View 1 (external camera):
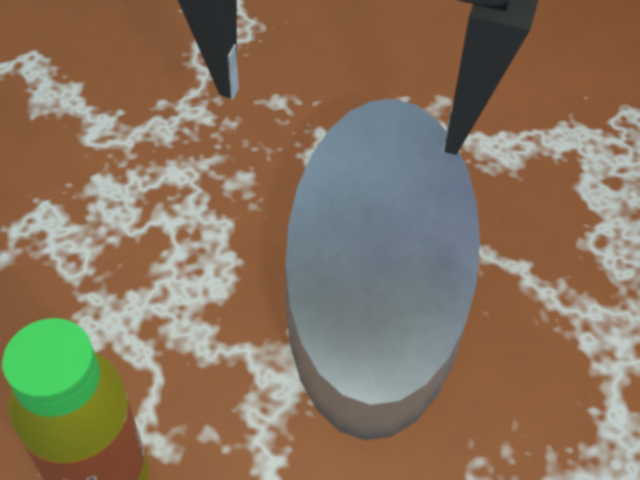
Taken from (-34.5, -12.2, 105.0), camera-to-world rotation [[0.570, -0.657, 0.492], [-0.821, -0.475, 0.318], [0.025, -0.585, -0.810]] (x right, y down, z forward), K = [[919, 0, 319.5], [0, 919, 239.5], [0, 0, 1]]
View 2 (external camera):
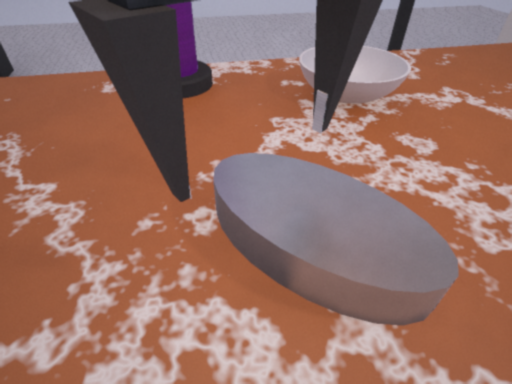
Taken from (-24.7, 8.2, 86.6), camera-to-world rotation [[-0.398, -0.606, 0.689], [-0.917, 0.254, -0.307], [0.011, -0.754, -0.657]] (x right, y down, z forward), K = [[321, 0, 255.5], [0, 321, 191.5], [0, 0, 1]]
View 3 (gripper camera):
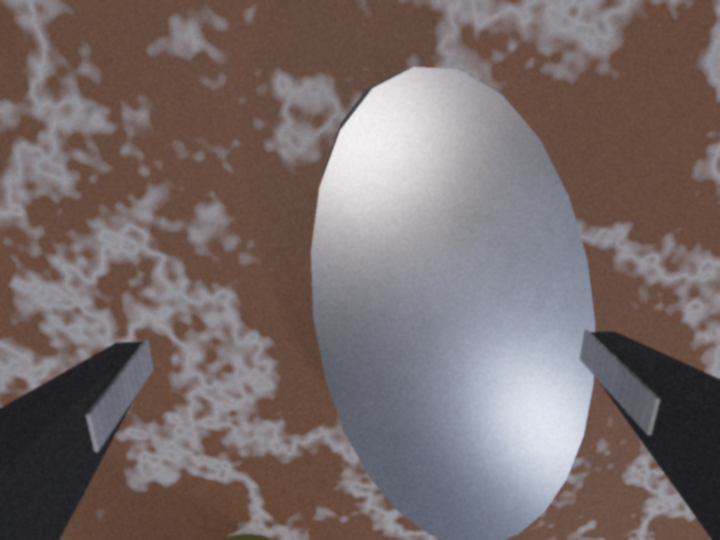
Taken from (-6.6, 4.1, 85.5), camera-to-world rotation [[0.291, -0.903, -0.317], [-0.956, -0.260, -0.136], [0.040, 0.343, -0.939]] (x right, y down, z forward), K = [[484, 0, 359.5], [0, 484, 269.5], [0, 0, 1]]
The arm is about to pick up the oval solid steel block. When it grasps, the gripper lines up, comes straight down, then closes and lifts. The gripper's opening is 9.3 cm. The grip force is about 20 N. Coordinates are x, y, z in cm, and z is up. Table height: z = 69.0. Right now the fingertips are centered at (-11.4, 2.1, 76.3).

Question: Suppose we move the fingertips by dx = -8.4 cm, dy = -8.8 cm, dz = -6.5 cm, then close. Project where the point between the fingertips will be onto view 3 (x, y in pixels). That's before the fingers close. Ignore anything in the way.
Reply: (499, 491)

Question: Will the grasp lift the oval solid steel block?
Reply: No

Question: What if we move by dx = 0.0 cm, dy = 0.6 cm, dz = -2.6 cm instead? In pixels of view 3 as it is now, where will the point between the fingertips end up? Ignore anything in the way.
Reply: (343, 294)

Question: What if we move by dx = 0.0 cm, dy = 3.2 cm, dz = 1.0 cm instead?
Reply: (212, 335)

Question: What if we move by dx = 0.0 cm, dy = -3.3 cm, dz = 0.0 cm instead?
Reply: (509, 384)
